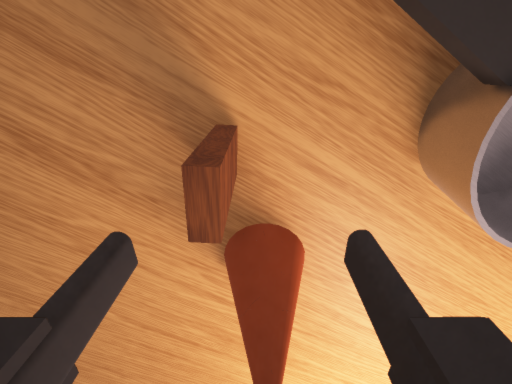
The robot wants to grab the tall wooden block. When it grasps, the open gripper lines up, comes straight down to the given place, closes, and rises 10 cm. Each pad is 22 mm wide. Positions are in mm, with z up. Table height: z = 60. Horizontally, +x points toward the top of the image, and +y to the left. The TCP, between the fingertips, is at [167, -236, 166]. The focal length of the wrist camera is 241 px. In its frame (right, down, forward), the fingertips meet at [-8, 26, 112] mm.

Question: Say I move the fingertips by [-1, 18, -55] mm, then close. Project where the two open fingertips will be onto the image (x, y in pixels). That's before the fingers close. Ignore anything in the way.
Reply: [148, 197] and [291, 195]

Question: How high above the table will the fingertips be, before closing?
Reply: 50 mm

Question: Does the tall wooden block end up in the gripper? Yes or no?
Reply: Yes

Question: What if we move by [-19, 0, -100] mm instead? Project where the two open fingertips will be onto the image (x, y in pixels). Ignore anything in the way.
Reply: [193, 191] and [304, 190]

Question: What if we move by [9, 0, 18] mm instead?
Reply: [109, 261] and [363, 259]
